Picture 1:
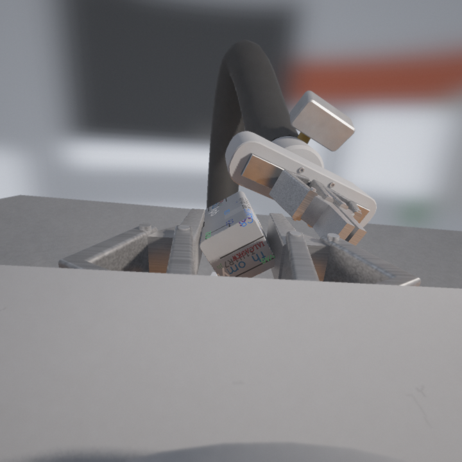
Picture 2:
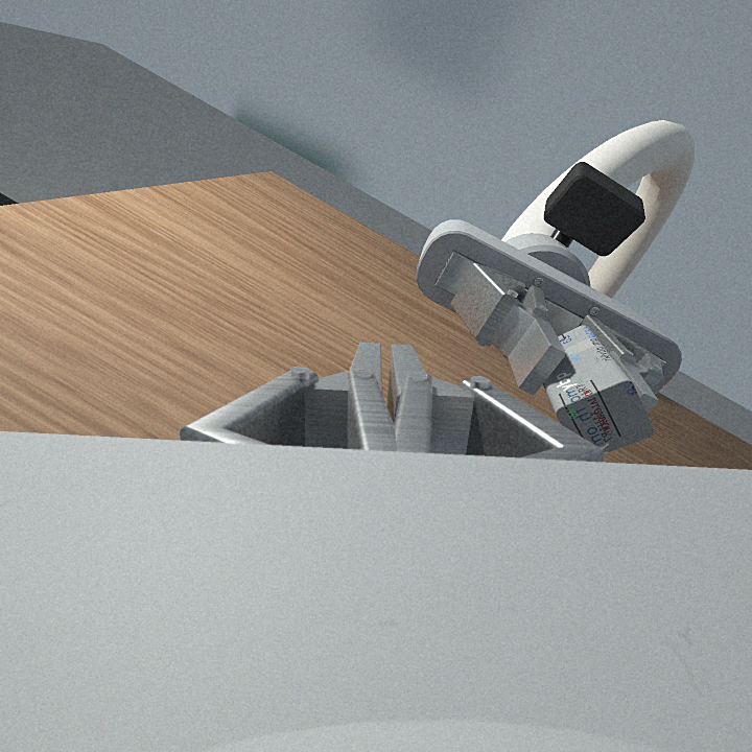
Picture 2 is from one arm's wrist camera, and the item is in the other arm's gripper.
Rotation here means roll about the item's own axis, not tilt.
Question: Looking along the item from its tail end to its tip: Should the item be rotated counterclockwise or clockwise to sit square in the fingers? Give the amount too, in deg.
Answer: Clockwise, 32 deg
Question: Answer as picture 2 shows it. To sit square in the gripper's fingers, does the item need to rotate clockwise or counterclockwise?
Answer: Counterclockwise
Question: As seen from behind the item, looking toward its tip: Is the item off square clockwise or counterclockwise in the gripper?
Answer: Counterclockwise
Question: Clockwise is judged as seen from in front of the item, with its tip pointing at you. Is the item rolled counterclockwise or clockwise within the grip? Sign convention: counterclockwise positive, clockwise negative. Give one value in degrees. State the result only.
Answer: -32
